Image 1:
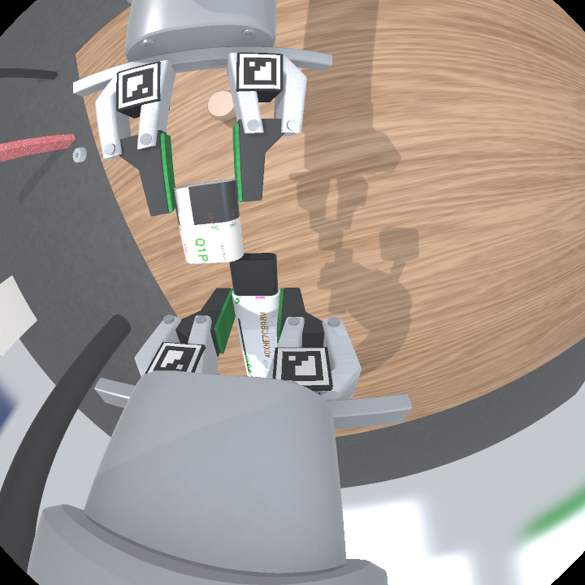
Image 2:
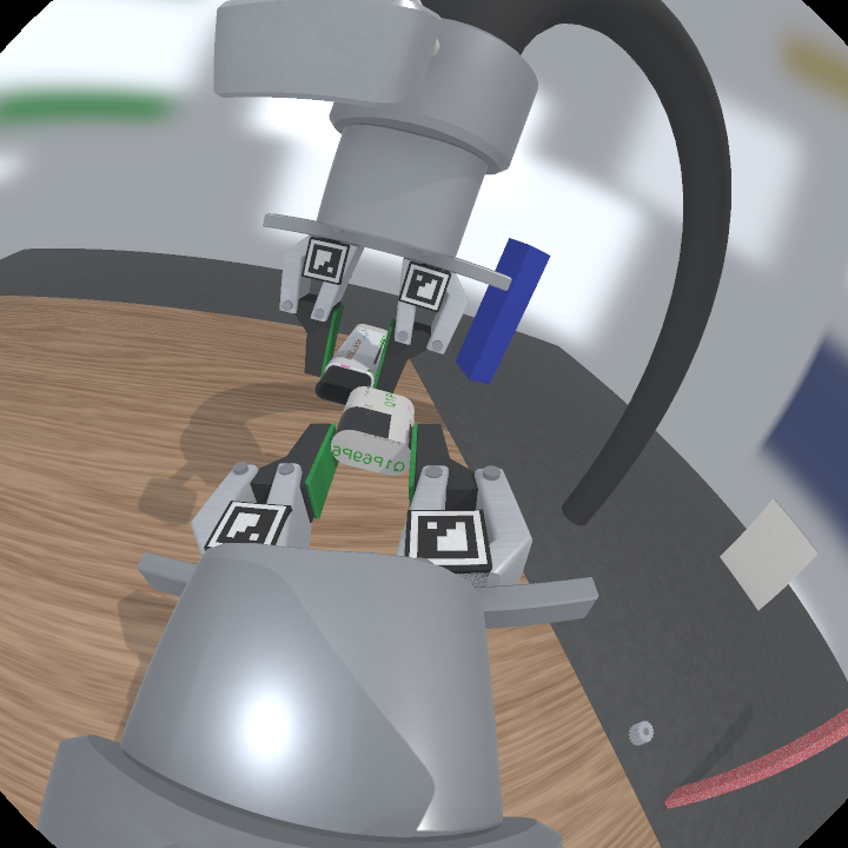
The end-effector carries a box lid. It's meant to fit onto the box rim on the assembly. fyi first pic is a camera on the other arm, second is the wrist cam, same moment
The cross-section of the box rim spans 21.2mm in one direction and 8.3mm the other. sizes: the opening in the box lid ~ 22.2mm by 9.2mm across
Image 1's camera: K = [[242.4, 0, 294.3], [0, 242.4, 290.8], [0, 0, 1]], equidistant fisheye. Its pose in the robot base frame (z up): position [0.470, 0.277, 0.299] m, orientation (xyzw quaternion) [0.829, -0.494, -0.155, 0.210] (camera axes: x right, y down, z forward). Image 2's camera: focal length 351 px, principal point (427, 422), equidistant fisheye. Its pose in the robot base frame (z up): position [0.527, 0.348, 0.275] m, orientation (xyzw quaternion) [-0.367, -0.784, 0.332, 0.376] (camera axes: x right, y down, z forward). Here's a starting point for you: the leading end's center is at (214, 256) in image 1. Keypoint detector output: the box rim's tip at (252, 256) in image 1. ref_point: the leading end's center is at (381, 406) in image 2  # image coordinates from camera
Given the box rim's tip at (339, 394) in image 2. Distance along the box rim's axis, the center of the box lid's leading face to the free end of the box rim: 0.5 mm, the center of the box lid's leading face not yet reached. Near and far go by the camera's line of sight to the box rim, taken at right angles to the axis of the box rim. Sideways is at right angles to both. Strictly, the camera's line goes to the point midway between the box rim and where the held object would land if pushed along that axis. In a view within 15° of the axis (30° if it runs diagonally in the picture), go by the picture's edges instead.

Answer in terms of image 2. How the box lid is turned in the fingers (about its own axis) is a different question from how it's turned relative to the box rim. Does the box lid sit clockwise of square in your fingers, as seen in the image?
Yes
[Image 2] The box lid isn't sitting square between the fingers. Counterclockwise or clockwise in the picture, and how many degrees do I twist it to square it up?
Counterclockwise, 18°
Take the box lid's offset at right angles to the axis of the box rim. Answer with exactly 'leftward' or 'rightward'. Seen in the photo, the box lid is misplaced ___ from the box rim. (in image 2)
rightward
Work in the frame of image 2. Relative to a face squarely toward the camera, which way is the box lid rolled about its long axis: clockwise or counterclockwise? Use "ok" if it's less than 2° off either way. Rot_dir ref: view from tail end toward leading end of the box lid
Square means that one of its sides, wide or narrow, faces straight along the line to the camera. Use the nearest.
clockwise
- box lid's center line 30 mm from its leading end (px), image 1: (204, 190)
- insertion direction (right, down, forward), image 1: [0.00, 0.85, 0.53]
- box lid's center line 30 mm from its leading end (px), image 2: (372, 448)
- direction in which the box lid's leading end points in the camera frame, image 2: [-0.02, -0.50, 0.87]
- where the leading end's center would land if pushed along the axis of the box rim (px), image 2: (381, 405)
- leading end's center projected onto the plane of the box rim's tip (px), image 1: (214, 257)
